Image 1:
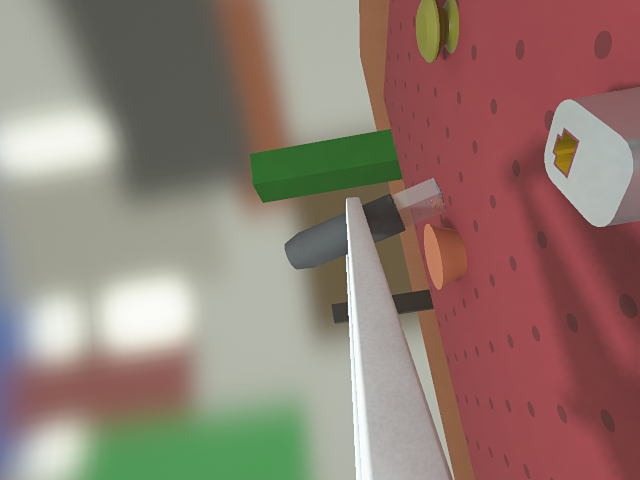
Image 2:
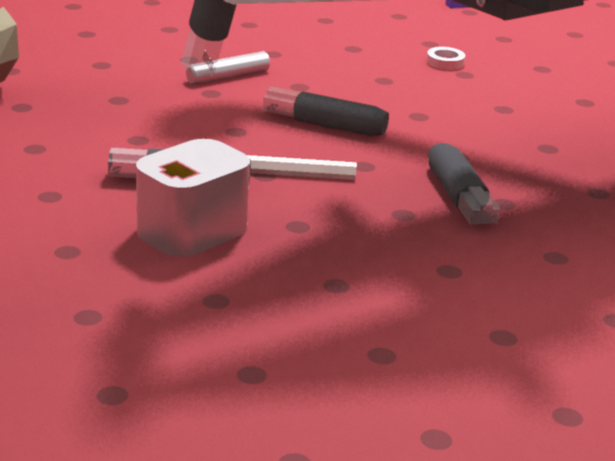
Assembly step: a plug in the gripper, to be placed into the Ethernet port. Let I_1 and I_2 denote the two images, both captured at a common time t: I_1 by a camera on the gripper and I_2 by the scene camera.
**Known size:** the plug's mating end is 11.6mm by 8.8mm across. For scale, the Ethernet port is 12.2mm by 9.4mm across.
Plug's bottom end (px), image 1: [440, 194]
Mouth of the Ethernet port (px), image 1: [565, 153]
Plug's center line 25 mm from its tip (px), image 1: [371, 223]
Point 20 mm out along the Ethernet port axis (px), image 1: [503, 163]
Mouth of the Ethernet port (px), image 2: [179, 170]
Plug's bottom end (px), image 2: [198, 66]
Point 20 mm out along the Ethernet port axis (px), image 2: [179, 119]
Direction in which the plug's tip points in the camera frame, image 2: [-0.28, 0.74, 0.61]
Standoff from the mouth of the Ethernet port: 41.3 mm
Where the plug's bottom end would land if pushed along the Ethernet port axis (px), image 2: [196, 173]
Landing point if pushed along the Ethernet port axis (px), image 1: [565, 173]

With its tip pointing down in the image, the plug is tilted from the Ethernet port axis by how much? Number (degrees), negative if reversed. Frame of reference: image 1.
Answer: -14

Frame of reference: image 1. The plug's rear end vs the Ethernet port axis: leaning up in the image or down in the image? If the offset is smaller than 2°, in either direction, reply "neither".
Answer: Down

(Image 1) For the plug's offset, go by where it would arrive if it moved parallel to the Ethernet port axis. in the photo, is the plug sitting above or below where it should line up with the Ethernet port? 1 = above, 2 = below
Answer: 2

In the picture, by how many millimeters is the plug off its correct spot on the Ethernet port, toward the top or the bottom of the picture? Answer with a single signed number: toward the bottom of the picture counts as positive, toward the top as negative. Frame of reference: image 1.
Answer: +6.5 mm

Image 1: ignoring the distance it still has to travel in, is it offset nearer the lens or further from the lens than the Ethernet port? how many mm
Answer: further from the lens, 1.6 mm

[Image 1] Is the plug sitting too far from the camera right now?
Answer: Yes

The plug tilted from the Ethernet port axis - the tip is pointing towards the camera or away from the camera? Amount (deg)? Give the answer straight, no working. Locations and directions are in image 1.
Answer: 8° towards

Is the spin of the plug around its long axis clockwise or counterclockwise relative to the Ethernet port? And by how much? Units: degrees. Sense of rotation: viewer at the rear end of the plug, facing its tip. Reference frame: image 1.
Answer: 14° clockwise

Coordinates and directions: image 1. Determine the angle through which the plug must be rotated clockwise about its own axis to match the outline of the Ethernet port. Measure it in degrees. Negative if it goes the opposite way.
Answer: -14

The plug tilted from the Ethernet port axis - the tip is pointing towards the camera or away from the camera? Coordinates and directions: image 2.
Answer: Away

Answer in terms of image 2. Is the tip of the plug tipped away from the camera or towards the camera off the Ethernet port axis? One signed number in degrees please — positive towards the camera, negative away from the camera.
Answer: -11
